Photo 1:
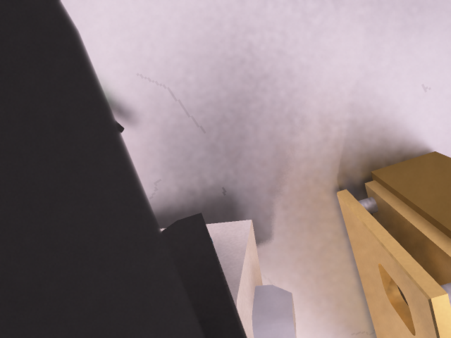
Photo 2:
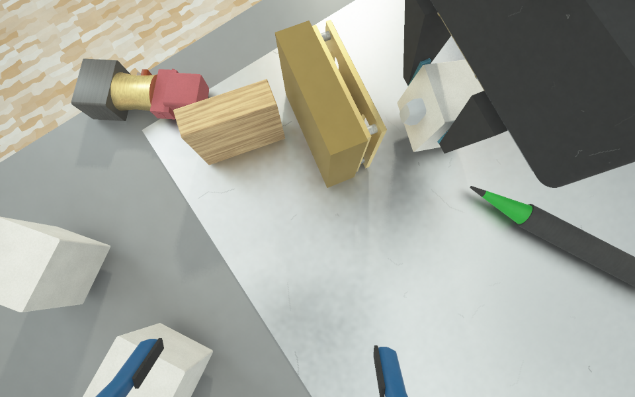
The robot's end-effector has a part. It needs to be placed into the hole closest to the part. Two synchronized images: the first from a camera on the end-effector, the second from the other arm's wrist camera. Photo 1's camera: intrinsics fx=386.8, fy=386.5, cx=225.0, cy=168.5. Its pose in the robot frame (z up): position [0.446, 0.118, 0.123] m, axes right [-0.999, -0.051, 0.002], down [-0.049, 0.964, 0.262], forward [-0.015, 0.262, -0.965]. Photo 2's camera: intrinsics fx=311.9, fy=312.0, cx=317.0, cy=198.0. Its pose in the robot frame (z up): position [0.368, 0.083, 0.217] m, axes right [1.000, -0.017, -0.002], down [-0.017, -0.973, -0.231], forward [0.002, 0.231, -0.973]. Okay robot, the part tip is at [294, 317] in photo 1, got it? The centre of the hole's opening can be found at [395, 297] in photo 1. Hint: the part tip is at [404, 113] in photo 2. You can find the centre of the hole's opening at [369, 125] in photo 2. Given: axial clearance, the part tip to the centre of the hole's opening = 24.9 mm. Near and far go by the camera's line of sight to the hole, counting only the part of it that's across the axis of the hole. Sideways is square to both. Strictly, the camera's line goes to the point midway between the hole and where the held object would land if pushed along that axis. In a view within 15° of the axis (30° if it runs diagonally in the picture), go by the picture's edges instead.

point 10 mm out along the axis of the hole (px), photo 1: [355, 309]
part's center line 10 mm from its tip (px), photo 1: [255, 319]
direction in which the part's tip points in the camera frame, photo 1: [0.98, -0.12, -0.18]
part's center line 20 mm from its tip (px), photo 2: [432, 109]
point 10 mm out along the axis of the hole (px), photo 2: [384, 119]
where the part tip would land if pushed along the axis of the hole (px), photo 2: [368, 127]
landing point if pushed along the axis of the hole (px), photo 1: [389, 289]
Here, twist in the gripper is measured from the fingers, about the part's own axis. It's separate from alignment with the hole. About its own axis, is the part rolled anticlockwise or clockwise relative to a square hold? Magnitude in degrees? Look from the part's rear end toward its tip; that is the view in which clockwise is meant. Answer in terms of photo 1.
anticlockwise, 0.7°
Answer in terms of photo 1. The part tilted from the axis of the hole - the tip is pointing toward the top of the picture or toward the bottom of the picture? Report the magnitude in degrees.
down, 12.2°
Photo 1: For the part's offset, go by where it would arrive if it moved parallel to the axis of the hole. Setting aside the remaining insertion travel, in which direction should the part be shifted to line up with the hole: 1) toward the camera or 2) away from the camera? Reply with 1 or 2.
1
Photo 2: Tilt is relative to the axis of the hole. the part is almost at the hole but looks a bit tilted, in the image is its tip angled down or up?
its tip is angled up.
